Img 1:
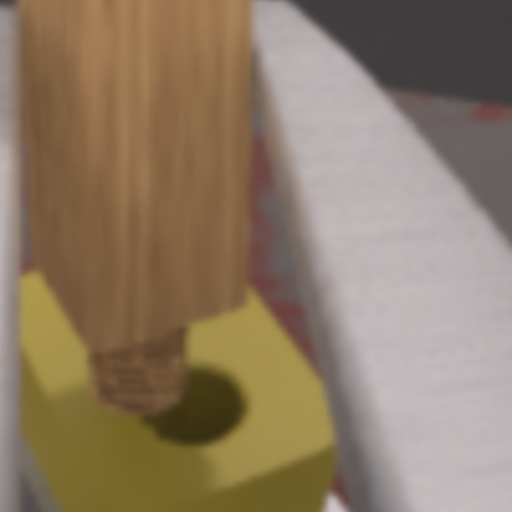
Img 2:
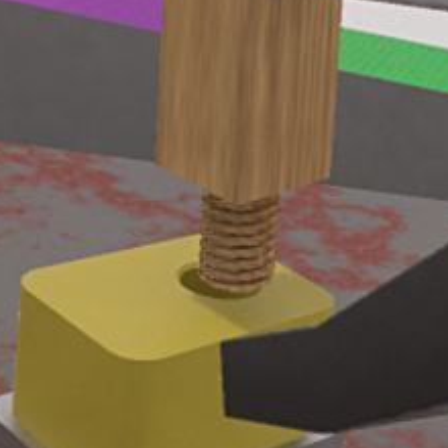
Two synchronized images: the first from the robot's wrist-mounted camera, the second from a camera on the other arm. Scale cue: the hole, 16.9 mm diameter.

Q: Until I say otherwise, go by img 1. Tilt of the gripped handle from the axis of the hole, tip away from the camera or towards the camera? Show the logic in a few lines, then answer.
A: Tip at (138, 383)
50 mm back along its center line: (134, 137)
If it were straight, that would be at (142, 155)
The difference has a component of 19.7 px away from the camera
At about 4.63 px/mm, that's 19.7 / 4.63 = 4.3 mm
Its back end leans asin(4.3 / 50) = 5° that way, so its tip points towards the camera
Answer: Towards

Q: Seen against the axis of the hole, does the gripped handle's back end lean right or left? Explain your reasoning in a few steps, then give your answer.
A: Tip at (138, 383)
50 mm back along its center line: (134, 137)
If it were straight, that would be at (142, 155)
The difference has a component of 9.9 px left
At about 7.32 px/mm, that's 9.9 / 7.32 = 1.4 mm
Its back end leans asin(1.4 / 50) = 2° that way, so its tip points right
Answer: Left
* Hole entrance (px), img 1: (193, 402)
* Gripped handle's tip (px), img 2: (236, 274)
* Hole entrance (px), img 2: (219, 279)
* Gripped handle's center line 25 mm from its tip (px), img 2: (243, 160)
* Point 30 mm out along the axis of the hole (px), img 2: (238, 145)
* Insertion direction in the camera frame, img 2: [-0.13, 0.93, 0.36]
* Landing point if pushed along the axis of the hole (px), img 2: (232, 298)
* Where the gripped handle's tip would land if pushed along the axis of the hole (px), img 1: (137, 403)
